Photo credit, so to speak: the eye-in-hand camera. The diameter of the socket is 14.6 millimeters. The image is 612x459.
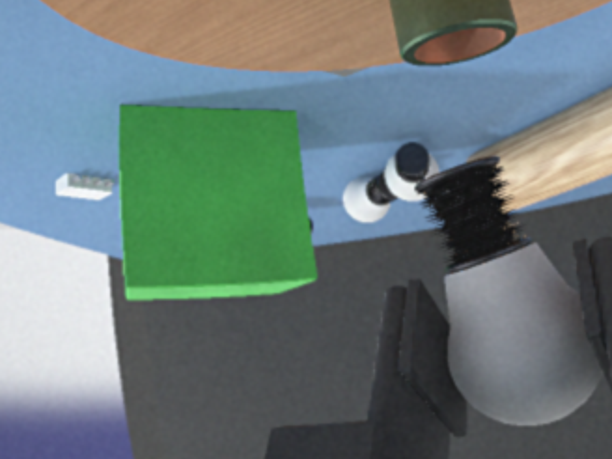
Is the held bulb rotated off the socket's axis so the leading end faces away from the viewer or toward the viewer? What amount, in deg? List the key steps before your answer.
Leading end at [456, 171]
30 mm back along its center line: [530, 357]
If it were straight, that would be at [505, 366]
The difference has a component of 0.8 px away from the viewer
At about 1.18 px/mm, that's 0.8 / 1.18 = 0.7 mm
Its tail end leans asin(0.7 / 30) = 1° that way, so its leading end points toward the viewer
Answer: 1° toward

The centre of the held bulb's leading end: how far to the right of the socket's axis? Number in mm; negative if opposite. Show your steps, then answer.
Leading end at [456, 171], socket at [460, 46]
Gap along the axis ≈ 19.3 mm
Pushed straight in, it lands at [428, 50]
Its miss has a component of 31.9 px to the left
Scale that way ≈ 6.39 px/mm
Offset = 31.9 / 6.39 = 5.0 mm
Answer: -5.0

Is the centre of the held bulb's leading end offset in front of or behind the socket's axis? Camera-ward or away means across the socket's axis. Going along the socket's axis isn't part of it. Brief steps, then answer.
Leading end at [456, 171], socket at [460, 46]
Gap along the axis ≈ 19.3 mm
Pushed straight in, it lands at [428, 50]
Its miss has a component of 3.1 px toward the viewer
Scale that way ≈ 1.95 px/mm
Offset = 3.1 / 1.95 = 1.6 mm
Answer: In front

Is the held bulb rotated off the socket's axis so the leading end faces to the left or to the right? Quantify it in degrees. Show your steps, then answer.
Leading end at [456, 171]
30 mm back along its center line: [530, 357]
If it were straight, that would be at [505, 366]
The difference has a component of 26.0 px to the right
At about 7.01 px/mm, that's 26.0 / 7.01 = 3.7 mm
Its tail end leans asin(3.7 / 30) = 7° that way, so its leading end points to the left
Answer: 7° left
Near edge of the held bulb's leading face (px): [453, 166]
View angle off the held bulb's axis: 84°
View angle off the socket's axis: 72°
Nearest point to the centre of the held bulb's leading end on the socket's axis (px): [489, 164]
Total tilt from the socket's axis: 7°
